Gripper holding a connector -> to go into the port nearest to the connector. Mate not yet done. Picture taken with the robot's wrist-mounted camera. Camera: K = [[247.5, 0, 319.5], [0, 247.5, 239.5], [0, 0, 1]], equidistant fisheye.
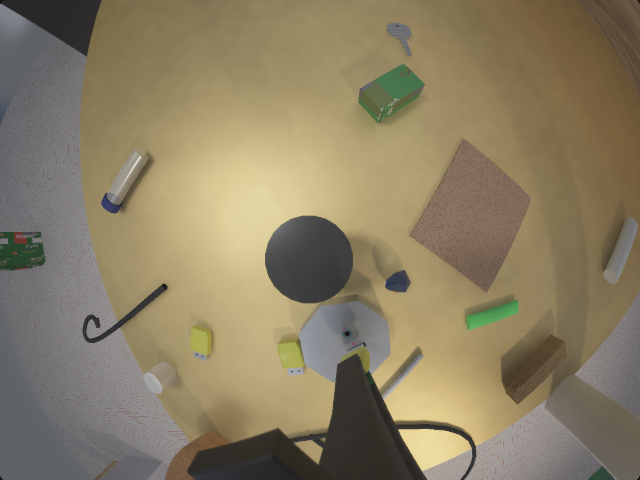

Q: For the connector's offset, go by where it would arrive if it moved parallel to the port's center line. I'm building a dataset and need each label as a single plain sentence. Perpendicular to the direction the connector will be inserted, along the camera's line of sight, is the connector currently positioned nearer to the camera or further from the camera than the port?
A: It is positioned nearer to the camera.
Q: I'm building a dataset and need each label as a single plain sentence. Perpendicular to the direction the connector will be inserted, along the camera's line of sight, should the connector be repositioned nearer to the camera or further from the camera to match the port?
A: It should be repositioned further from the camera.
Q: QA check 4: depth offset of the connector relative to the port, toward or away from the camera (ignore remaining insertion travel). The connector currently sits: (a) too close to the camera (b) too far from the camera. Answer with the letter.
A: a
